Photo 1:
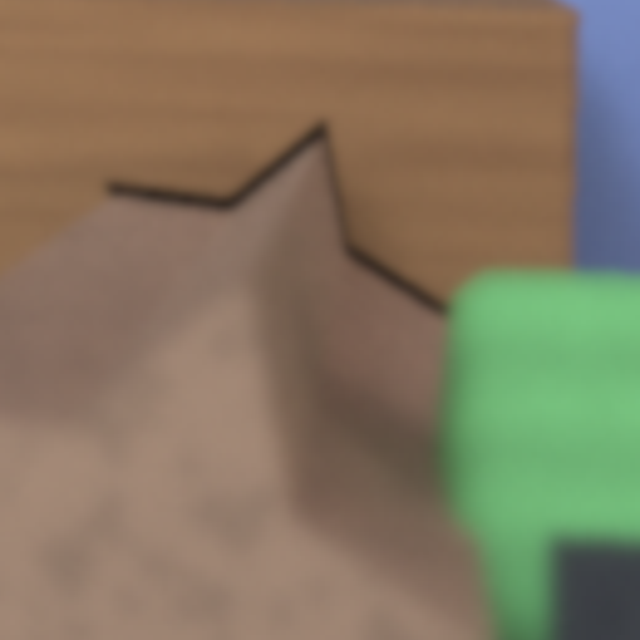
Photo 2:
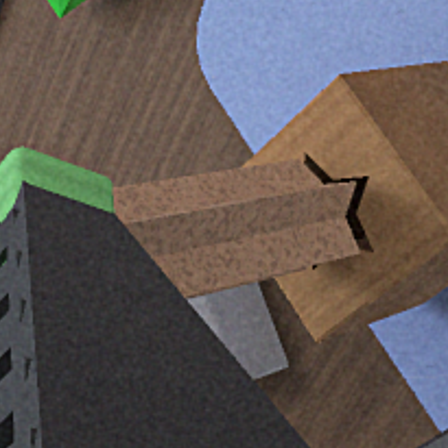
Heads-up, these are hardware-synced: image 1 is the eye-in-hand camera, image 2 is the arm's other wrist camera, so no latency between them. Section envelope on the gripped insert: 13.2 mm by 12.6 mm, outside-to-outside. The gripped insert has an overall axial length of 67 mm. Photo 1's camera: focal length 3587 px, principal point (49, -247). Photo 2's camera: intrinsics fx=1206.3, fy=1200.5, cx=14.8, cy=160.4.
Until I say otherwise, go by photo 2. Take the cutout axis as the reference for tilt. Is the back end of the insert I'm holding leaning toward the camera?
No.

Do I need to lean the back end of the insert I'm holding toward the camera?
Yes.

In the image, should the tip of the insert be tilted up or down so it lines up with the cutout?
up
